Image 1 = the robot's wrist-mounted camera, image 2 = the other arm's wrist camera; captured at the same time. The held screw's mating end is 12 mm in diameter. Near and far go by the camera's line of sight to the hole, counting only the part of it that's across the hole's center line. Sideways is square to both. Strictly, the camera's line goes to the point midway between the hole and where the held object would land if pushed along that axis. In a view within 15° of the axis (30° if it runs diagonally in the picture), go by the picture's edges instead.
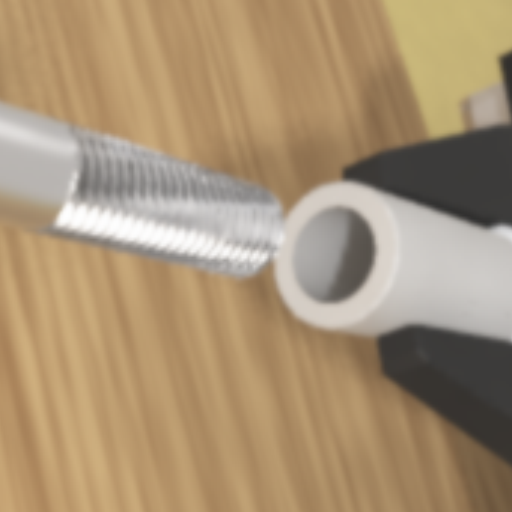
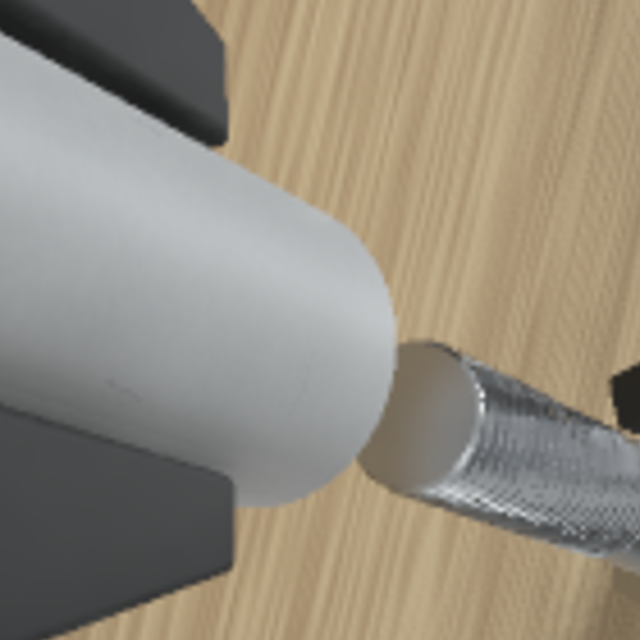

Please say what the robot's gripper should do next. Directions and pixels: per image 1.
It's lined up and straight, so push it straight in.
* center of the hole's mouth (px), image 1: [333, 255]
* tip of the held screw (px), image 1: [247, 231]
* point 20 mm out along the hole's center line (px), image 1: [253, 233]
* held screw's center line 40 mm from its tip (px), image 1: [31, 172]
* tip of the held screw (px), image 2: [411, 416]
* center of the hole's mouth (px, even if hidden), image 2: [265, 357]
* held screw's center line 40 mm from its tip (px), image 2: [603, 495]
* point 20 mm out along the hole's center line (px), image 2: [400, 412]
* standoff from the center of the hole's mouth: 21.6 mm
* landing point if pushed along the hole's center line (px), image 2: [266, 357]
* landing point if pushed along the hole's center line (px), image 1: [333, 255]
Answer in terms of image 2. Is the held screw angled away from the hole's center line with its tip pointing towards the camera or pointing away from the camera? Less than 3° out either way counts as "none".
none
